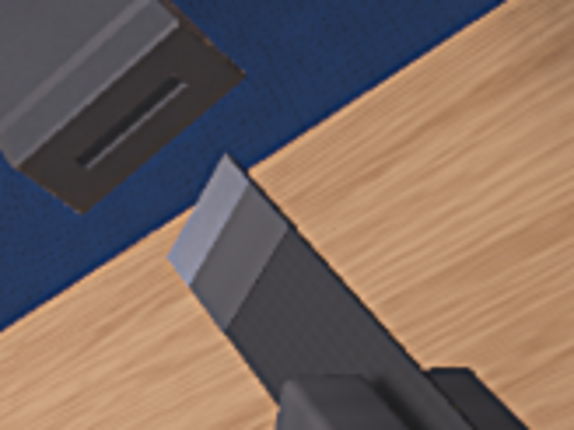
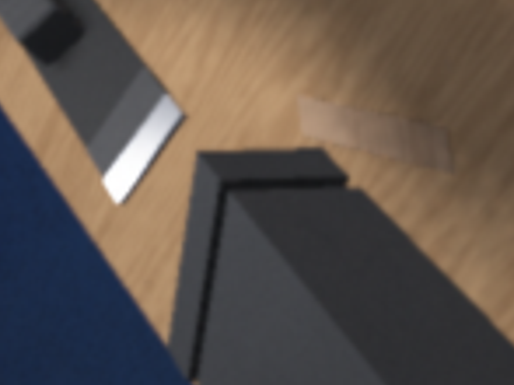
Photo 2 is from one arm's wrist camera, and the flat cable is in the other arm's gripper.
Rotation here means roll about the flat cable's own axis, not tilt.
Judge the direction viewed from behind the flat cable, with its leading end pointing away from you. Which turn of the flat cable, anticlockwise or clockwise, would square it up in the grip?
Anticlockwise

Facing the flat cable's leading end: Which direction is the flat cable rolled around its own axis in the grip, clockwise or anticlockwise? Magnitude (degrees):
Anticlockwise, 17°

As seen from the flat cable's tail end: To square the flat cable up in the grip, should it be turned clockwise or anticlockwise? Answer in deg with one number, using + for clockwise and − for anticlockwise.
-17

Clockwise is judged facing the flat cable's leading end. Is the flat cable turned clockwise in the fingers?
No

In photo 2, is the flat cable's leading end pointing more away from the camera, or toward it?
Toward
